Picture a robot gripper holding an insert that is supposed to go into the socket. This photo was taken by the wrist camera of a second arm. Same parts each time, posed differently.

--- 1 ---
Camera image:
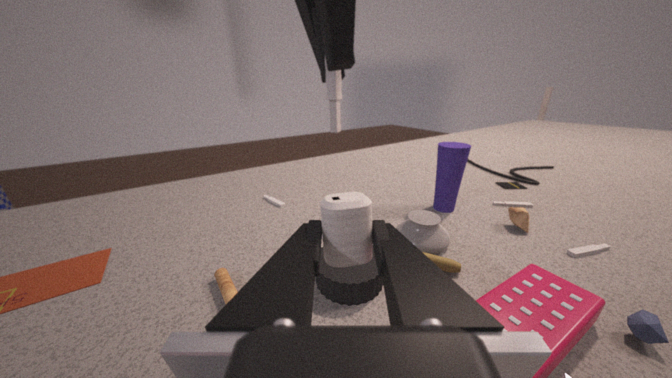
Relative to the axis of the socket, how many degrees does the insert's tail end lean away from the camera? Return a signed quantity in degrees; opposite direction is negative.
-5.9
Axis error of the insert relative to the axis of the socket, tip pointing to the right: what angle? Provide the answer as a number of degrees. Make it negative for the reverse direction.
-0.6
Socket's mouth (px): [335, 198]

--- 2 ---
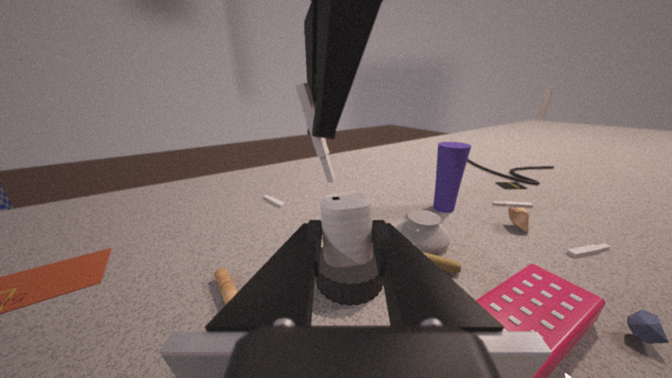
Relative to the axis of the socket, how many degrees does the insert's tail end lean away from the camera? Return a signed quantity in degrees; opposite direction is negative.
-1.8
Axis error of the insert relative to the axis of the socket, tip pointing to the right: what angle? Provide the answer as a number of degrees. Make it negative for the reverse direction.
13.6
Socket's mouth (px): [335, 198]

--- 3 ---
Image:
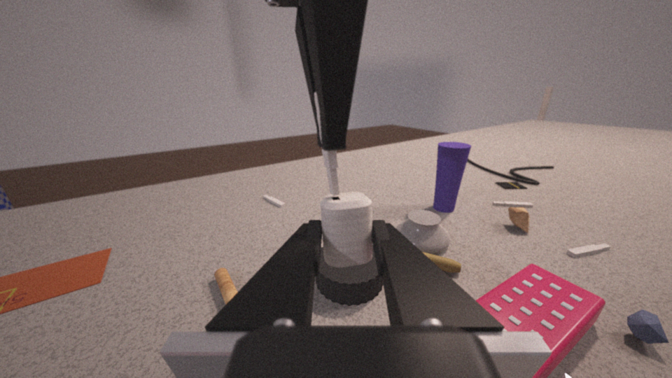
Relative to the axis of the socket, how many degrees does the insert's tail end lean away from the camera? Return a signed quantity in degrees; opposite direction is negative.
-3.8
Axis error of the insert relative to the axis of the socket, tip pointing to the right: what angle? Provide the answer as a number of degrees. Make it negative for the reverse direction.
4.3
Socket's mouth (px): [335, 198]

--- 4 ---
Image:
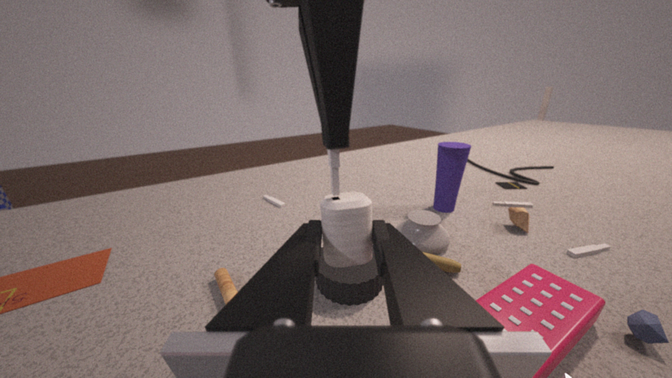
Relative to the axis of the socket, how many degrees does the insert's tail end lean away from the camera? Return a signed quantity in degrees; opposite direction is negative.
0.0
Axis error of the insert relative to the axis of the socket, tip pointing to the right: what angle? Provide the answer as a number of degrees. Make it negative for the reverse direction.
-0.1
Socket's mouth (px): [335, 198]

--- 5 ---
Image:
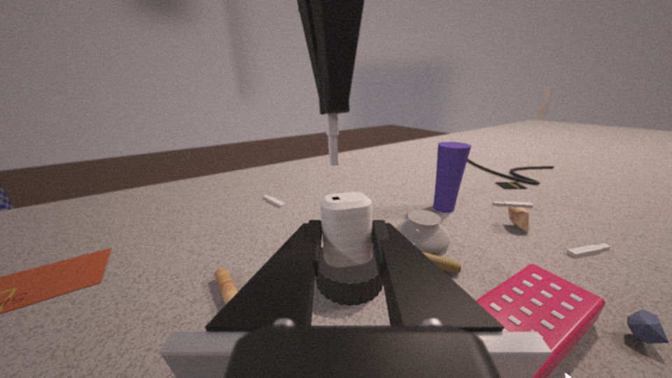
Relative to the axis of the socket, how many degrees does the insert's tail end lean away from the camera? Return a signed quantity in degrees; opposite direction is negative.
0.0
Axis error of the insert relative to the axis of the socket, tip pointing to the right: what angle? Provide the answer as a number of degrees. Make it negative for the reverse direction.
0.0
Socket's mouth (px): [335, 198]

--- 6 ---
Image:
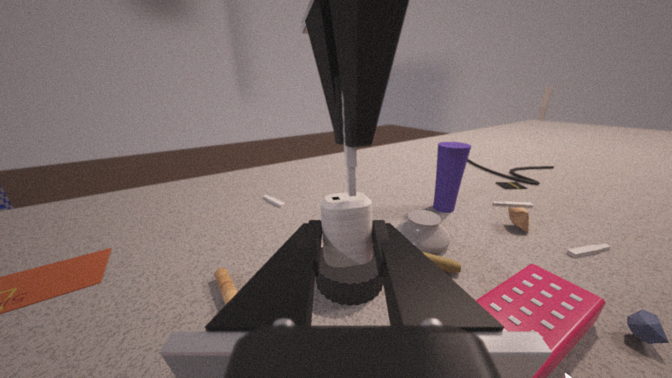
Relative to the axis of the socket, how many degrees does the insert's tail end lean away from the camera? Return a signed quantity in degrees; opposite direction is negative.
0.0
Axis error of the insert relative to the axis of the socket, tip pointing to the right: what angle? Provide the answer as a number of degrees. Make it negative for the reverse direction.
0.0
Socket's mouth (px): [335, 198]

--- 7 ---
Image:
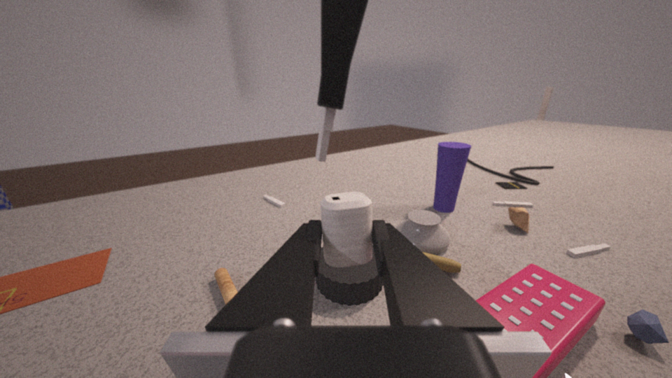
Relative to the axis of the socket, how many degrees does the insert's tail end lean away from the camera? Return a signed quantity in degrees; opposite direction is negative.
-5.6
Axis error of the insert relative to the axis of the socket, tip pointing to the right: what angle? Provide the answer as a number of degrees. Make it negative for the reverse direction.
-12.2
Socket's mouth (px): [335, 198]

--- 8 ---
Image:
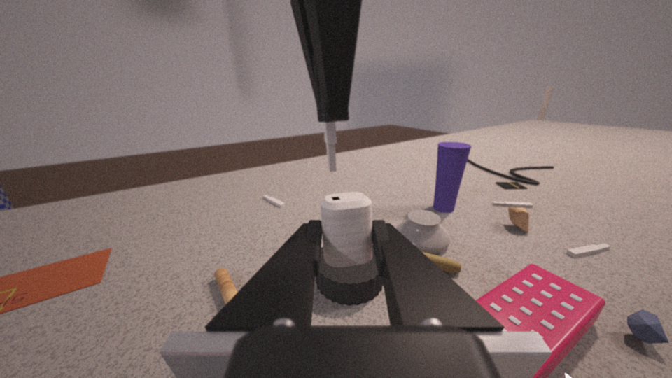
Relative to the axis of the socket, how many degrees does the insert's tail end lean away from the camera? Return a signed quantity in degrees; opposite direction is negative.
-9.7
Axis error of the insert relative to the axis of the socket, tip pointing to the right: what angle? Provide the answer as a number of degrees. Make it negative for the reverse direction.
0.4
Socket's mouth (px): [335, 198]
